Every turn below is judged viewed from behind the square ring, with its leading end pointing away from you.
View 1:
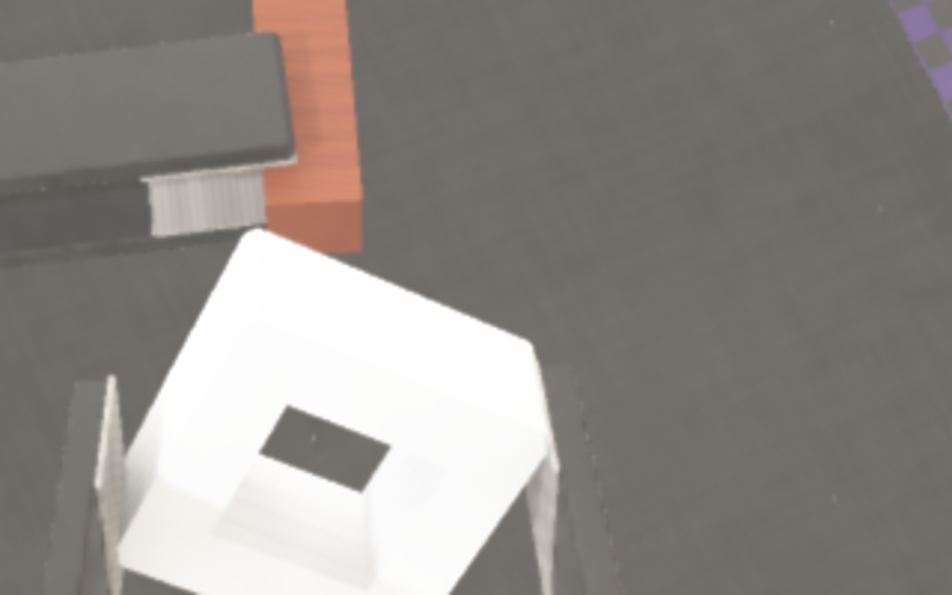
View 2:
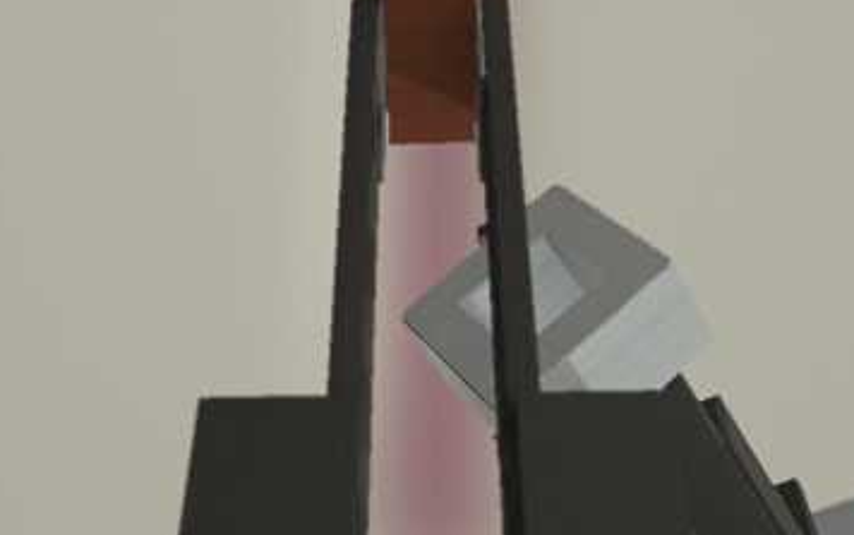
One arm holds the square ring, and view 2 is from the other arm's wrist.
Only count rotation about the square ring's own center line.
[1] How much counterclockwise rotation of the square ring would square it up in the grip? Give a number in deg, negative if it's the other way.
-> 28

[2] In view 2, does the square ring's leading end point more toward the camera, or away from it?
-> toward

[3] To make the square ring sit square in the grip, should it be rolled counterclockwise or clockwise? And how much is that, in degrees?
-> 28 degrees counterclockwise
